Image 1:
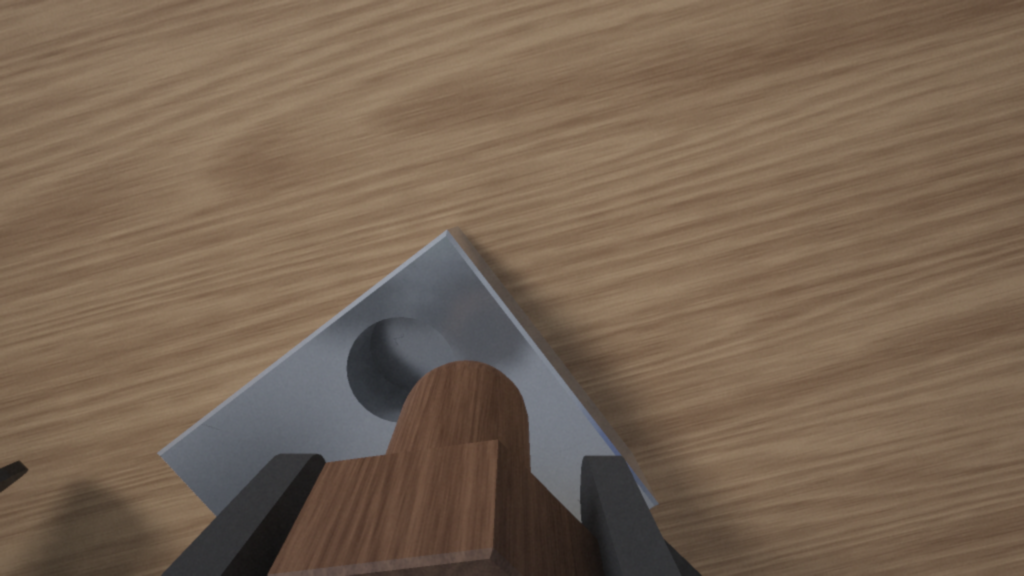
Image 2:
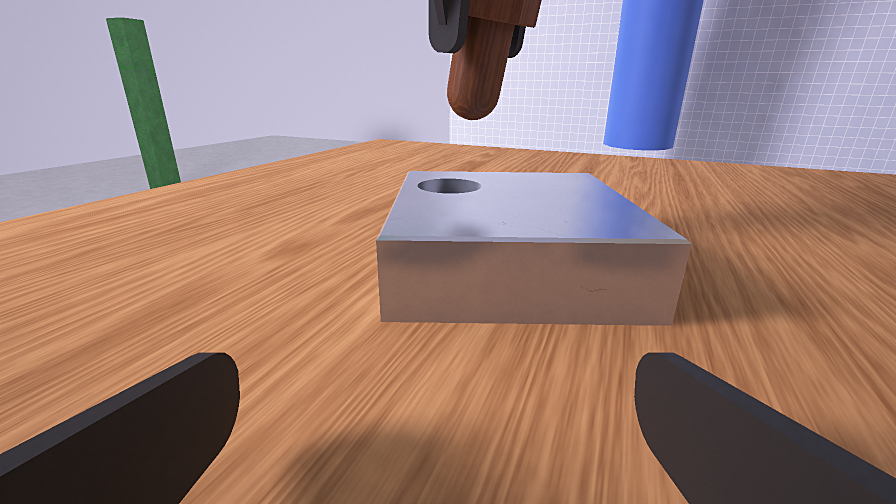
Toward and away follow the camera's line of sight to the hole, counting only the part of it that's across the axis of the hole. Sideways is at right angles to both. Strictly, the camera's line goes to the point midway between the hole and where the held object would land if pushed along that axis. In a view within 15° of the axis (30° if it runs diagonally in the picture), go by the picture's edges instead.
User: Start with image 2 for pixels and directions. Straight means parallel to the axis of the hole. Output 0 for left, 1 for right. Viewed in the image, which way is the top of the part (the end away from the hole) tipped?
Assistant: 1

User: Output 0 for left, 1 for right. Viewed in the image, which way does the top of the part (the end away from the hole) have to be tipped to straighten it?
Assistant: 0

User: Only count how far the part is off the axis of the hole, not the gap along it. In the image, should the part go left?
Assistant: Yes

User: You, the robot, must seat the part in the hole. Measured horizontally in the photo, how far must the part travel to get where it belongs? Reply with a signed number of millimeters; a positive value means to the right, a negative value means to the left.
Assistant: -7 mm

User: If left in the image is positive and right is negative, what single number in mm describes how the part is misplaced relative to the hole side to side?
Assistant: -7 mm

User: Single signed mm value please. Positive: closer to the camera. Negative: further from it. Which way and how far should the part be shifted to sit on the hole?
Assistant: 16

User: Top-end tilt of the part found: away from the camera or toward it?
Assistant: The top end is tilted 8° toward the camera.

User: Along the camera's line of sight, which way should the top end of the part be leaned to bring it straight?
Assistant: Away from the camera
